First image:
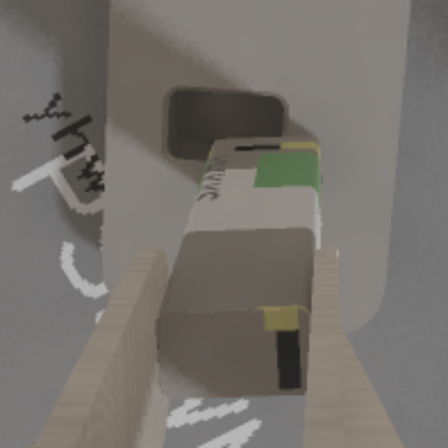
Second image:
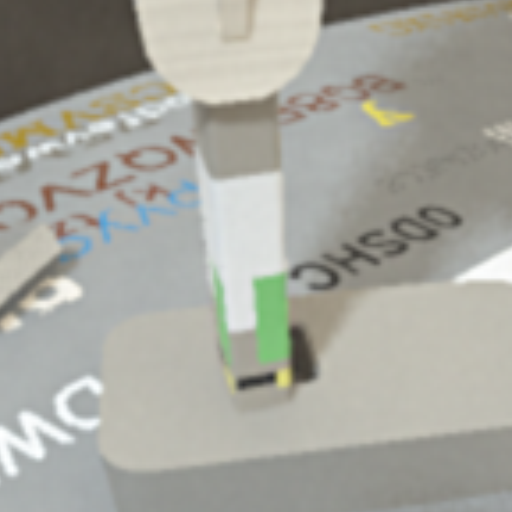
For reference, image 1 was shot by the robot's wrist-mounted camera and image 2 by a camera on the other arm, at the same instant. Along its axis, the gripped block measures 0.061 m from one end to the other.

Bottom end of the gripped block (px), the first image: (267, 168)
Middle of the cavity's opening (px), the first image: (224, 129)
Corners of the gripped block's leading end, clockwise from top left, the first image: (211, 139), (320, 134), (323, 198), (215, 202)
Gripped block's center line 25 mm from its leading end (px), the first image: (257, 229)
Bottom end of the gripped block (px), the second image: (253, 376)
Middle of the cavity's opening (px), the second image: (280, 352)
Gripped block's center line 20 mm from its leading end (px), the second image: (244, 268)
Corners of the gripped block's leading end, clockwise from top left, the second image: (216, 354), (270, 344), (293, 400), (235, 412)
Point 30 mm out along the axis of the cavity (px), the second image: (271, 187)
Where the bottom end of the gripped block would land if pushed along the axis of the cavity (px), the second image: (253, 379)
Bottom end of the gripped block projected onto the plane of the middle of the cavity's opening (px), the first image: (267, 167)
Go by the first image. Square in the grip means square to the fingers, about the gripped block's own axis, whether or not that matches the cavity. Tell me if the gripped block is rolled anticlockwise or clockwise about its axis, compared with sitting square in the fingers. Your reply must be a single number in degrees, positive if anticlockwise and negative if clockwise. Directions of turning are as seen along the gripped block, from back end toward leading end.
2
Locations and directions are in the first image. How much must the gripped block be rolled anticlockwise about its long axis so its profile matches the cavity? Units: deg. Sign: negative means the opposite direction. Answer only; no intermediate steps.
-7
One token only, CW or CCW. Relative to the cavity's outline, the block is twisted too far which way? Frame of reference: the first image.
CCW
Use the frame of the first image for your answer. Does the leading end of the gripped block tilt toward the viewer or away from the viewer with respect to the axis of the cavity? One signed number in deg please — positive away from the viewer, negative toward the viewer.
0
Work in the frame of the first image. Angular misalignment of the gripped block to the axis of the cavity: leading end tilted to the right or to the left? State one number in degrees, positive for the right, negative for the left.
0
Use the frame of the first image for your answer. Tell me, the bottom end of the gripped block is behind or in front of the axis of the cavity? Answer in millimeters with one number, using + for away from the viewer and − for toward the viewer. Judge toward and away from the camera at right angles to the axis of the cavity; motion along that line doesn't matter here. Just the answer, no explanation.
4
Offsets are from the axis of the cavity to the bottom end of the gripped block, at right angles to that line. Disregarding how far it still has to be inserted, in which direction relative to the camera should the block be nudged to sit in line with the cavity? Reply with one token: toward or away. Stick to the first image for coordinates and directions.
toward
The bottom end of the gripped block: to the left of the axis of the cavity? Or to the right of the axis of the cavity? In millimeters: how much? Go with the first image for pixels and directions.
Right, 7 mm
